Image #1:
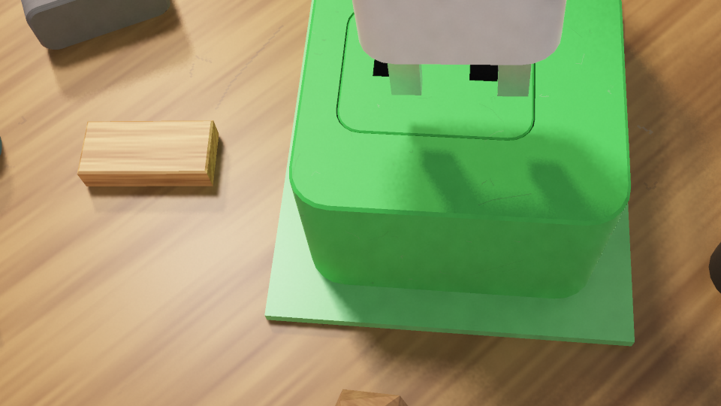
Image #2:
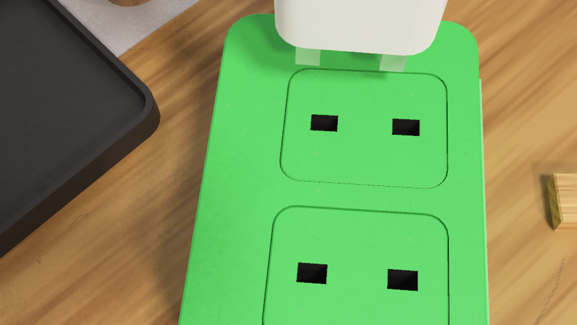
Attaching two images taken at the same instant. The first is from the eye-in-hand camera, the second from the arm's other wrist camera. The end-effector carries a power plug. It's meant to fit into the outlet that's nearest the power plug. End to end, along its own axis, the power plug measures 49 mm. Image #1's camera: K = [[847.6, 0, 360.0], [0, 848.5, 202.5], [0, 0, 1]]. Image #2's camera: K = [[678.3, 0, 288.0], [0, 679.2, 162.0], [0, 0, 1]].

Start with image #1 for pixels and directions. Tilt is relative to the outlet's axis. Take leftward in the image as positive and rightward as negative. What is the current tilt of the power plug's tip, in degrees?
-3.3°
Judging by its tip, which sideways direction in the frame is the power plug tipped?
Right
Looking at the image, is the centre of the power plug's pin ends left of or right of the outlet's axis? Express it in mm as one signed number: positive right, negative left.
+5.1
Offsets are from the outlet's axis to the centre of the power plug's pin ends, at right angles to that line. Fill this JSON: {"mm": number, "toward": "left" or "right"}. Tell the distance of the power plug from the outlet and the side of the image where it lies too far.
{"mm": 5.1, "toward": "right"}
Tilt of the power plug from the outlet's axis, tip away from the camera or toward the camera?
Toward
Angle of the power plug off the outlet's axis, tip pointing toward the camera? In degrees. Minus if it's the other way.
+3.3
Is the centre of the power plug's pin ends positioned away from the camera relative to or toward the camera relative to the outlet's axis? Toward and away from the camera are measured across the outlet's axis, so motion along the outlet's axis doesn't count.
Toward
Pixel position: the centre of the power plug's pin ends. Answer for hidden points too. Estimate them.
(459,89)
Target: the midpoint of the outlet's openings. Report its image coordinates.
(437,69)
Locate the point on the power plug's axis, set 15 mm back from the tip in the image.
(458,42)
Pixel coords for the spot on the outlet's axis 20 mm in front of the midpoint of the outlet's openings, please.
(439,13)
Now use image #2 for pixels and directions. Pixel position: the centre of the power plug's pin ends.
(349,62)
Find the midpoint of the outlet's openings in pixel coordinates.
(364,125)
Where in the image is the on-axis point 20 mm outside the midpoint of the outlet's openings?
(368,84)
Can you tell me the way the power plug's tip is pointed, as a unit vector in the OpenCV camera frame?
[0.01, 0.38, 0.92]
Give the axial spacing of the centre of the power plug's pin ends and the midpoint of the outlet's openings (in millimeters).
11.0
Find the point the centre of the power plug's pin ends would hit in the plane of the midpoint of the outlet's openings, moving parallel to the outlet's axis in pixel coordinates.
(348,85)
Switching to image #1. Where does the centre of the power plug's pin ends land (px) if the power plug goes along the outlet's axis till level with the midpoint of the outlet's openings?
(457,117)
